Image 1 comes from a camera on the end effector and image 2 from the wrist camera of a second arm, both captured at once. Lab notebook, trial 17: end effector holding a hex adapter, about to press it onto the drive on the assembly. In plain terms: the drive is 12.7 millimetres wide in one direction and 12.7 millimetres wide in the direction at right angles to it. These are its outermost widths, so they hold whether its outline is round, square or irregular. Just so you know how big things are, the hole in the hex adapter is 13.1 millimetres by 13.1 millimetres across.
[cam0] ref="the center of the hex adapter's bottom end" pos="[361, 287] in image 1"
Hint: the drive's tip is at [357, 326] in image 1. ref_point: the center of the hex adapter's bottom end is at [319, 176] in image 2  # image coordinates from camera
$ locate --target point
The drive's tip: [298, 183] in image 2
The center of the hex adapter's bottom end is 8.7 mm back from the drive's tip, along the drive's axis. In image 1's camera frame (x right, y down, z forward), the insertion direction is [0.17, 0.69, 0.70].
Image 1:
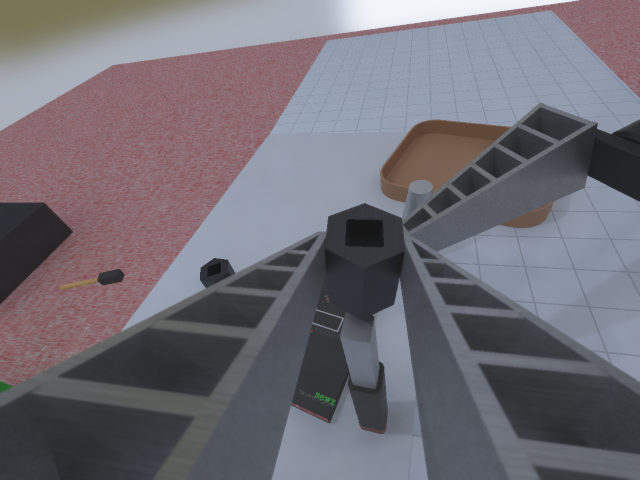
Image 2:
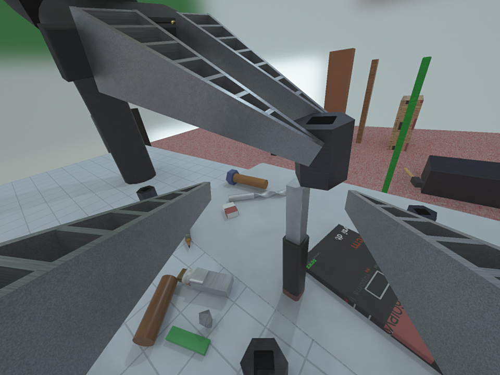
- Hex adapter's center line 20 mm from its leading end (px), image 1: [362, 259]
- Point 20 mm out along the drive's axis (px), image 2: [299, 156]
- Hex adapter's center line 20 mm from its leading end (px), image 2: [320, 146]
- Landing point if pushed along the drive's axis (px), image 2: [318, 188]
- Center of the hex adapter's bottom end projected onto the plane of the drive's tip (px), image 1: [362, 299]
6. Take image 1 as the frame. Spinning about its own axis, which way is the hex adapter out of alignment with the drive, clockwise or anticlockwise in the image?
It's out anticlockwise.
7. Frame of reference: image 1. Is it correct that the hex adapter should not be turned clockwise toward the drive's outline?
No
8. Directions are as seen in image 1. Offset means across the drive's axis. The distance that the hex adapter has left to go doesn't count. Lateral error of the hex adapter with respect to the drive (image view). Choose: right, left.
Right
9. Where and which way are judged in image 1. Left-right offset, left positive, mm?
-4.2 mm
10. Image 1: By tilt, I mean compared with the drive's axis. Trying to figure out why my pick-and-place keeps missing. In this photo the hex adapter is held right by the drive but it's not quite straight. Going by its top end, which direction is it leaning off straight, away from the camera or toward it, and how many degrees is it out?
Toward the camera, 3.0°
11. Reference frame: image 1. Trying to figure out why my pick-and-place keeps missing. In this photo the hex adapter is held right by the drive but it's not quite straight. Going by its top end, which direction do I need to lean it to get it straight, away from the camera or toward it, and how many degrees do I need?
Away from the camera, 3.0°
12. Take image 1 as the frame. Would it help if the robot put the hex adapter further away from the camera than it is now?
No
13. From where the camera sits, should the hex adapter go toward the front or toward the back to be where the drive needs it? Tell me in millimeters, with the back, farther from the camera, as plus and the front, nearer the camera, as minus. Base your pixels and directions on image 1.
-13.3 mm
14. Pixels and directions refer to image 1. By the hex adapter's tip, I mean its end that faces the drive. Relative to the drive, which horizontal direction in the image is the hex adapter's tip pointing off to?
Left
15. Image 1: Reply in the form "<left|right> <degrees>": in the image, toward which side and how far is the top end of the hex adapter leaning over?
right 6.2
